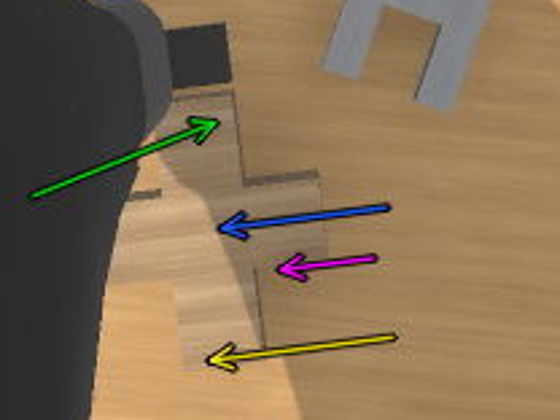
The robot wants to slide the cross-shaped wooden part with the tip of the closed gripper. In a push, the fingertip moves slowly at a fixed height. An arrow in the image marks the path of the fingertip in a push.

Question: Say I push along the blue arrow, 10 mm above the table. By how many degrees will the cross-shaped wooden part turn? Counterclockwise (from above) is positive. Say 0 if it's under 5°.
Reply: 0
